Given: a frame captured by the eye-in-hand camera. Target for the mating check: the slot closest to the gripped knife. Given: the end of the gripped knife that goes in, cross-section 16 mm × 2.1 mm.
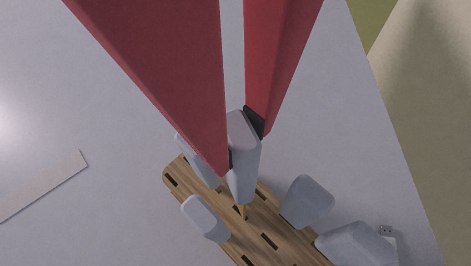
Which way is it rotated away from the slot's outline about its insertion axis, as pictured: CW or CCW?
CW
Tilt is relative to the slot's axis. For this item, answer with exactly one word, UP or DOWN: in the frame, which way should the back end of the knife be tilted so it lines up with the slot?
DOWN
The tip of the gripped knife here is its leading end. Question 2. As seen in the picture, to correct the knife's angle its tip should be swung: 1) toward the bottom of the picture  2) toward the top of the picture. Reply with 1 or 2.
2
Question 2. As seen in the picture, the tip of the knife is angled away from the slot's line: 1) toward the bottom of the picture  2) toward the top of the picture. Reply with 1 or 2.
1
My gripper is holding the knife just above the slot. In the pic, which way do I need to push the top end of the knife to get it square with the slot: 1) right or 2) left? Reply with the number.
2
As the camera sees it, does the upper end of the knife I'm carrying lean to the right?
Yes
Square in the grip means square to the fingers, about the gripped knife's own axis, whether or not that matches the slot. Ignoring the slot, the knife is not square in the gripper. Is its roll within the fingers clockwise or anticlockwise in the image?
Clockwise
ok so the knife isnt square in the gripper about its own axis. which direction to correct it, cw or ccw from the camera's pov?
ccw
